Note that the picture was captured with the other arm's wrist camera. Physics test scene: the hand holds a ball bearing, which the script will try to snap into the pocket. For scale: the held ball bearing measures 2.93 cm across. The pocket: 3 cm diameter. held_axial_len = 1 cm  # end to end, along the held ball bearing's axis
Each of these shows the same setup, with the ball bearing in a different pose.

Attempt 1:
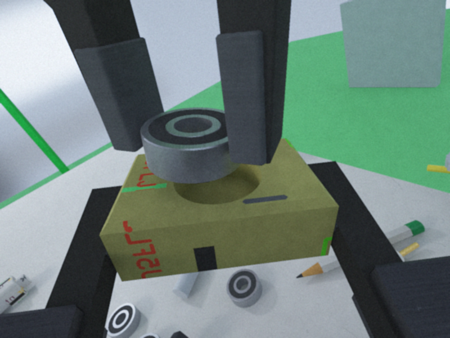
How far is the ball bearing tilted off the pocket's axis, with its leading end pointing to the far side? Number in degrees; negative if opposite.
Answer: 3
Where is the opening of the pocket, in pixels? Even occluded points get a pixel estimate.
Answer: (217, 176)
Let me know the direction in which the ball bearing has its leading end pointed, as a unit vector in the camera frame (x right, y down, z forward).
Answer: [0.01, 0.83, 0.56]

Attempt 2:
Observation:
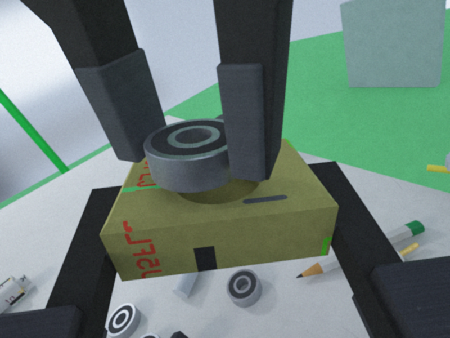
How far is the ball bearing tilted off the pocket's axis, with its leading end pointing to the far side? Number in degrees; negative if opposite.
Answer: 0
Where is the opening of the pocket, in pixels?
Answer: (217, 176)
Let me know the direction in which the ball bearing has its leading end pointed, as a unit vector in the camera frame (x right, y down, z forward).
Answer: [0.08, 0.85, 0.52]

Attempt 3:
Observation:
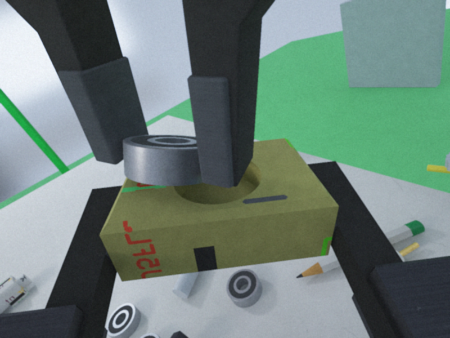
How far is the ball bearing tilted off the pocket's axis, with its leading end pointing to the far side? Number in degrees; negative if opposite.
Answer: -15
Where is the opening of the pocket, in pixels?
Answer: (217, 176)
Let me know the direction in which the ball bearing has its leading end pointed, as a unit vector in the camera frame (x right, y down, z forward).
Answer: [-0.06, 0.96, 0.26]

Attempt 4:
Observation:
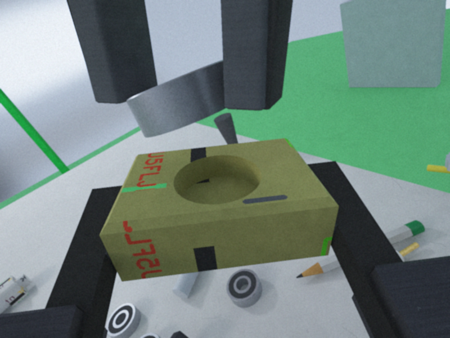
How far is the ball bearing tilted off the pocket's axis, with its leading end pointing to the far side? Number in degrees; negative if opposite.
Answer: -11
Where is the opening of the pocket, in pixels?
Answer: (217, 176)
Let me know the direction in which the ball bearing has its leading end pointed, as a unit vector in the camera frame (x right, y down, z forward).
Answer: [0.36, 0.87, 0.35]

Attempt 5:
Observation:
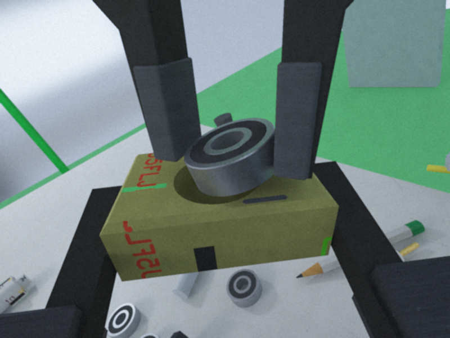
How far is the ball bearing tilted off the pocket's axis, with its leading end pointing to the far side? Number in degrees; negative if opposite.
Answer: -1
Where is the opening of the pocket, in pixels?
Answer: (217, 176)
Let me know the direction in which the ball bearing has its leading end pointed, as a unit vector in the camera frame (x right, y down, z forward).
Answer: [0.35, 0.80, 0.49]

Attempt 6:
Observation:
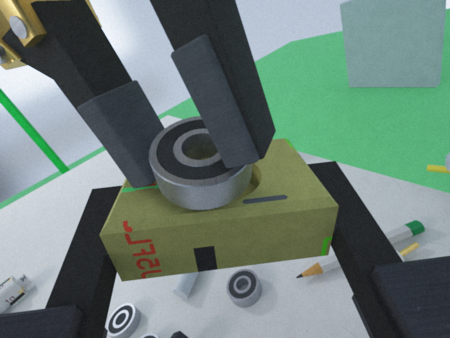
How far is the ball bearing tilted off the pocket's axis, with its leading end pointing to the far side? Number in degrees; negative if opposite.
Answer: 16
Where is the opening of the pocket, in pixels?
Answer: (217, 176)
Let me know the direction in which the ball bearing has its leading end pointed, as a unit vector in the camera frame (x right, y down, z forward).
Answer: [0.04, 0.67, 0.74]
